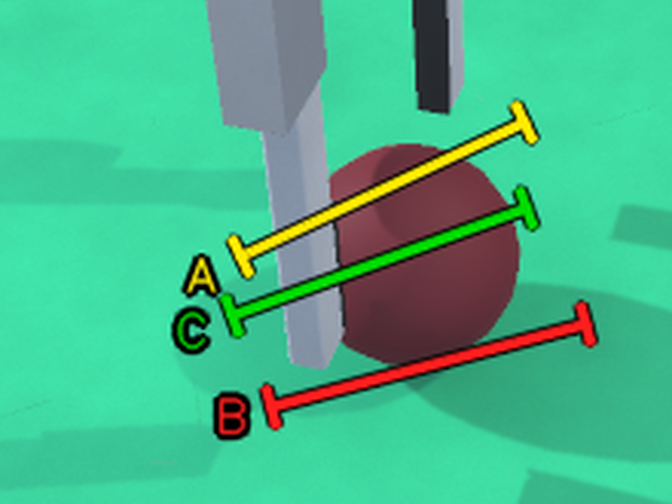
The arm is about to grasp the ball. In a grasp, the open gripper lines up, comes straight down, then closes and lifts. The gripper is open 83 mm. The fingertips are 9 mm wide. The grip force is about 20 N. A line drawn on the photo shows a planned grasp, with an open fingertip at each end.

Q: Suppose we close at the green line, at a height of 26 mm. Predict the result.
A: It's held firmly, and lifts cleanly.
